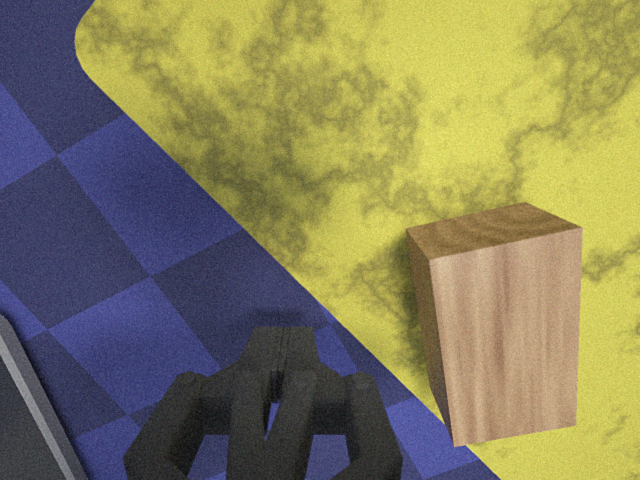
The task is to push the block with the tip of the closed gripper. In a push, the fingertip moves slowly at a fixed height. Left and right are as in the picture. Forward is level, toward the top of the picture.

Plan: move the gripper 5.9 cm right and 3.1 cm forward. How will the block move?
It slides, and turns clockwise by about 35° (seen from above).
